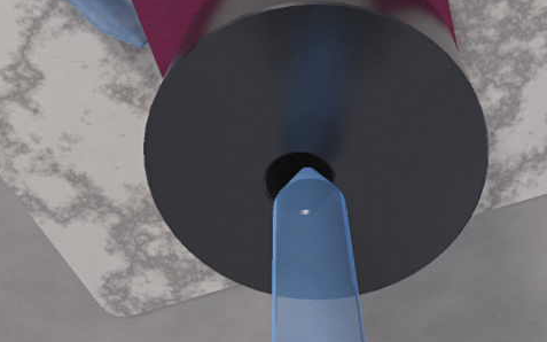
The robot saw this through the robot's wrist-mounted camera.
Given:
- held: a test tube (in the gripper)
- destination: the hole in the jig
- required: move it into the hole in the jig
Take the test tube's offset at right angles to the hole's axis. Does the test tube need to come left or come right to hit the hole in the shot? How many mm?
Left, 2.2 mm
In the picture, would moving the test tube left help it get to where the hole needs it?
Yes
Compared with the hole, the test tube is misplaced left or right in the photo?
Right
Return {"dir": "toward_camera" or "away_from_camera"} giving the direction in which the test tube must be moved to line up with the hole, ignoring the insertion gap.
{"dir": "away_from_camera"}
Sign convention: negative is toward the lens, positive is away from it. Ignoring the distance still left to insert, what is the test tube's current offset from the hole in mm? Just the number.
-4.3
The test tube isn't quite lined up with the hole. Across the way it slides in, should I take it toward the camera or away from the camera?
away
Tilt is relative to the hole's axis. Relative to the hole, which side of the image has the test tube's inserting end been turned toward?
Left
